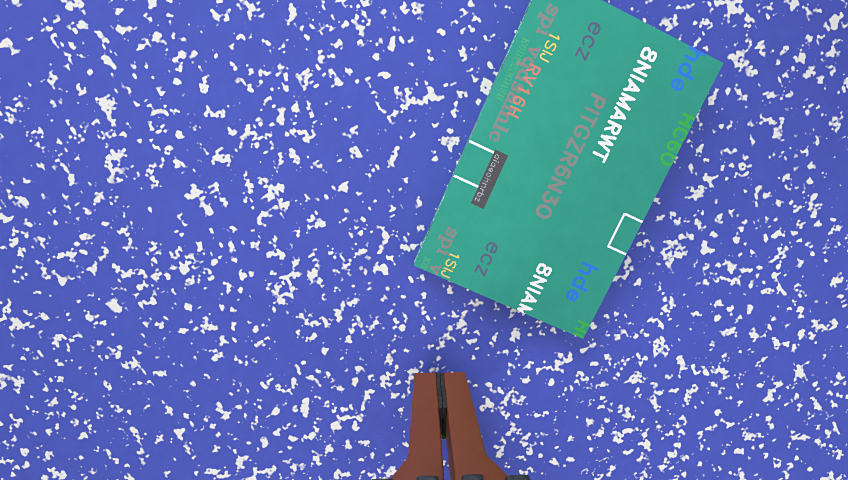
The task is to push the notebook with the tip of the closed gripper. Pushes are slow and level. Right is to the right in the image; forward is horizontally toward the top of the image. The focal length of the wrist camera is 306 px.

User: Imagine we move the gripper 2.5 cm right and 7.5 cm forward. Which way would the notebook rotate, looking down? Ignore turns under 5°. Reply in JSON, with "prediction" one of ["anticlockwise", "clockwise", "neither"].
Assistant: {"prediction": "clockwise"}
